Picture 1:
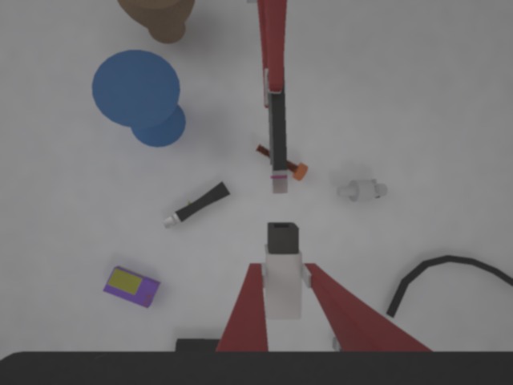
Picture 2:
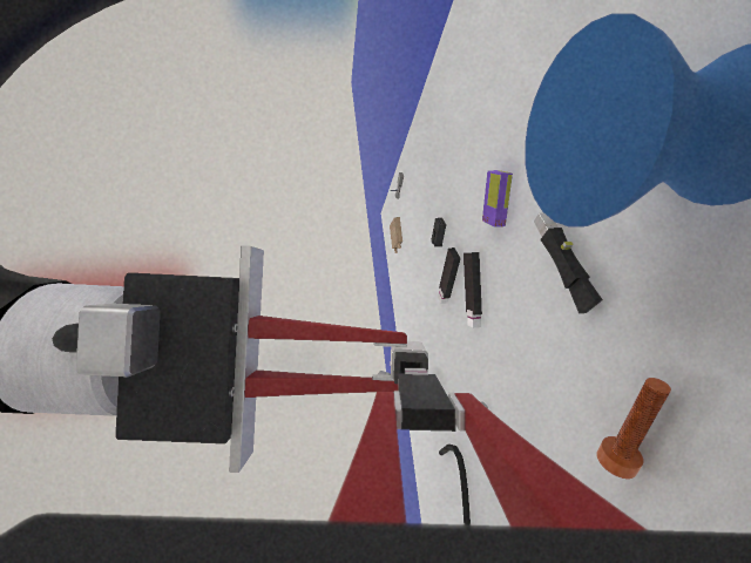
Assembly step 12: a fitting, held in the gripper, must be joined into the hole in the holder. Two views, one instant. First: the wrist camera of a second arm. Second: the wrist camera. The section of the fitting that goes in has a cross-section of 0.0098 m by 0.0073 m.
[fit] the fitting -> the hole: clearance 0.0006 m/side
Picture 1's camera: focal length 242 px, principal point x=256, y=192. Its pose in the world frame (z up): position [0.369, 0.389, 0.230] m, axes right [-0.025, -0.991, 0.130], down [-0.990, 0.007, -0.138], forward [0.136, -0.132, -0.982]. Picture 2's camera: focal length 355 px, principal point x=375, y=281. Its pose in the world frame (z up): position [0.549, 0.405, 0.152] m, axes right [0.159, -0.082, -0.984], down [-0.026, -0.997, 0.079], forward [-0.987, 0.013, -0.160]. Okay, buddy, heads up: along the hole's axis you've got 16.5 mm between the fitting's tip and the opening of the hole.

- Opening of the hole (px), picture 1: x=282, y=225
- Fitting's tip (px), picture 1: x=279, y=192
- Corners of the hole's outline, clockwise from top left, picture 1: x=273, y=223, x=289, y=223, x=292, y=227, x=274, y=227
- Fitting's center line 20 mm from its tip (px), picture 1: x=277, y=153
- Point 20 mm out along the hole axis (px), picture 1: x=282, y=185
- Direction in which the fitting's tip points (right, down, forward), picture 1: [0.04, 1.00, 0.07]
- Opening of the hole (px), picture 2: x=411, y=370
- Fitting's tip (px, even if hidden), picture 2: x=415, y=376
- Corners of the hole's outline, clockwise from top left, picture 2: x=401, y=362, x=422, y=363, x=421, y=379, x=400, y=378
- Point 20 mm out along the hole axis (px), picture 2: x=414, y=381
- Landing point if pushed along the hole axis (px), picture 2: x=412, y=367
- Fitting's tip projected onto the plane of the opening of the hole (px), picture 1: x=278, y=225
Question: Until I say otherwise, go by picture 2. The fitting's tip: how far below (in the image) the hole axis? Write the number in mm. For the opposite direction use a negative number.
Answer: -1.6
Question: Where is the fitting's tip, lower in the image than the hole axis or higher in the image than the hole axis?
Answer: Higher
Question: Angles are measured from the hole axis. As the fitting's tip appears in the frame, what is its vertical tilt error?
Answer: Tip tilted down
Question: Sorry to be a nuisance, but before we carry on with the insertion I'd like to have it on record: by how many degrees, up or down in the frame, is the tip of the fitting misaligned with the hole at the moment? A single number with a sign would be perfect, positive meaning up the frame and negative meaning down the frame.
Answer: -2.3°
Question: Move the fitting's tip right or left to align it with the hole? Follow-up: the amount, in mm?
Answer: 0.6 mm left
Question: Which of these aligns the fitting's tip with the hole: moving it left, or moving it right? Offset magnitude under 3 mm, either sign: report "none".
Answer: none
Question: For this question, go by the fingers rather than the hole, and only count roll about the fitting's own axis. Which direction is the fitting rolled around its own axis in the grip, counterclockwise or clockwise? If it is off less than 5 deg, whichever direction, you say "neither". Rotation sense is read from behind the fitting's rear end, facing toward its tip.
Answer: neither
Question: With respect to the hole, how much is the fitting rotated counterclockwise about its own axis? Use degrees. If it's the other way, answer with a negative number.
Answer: 2.4
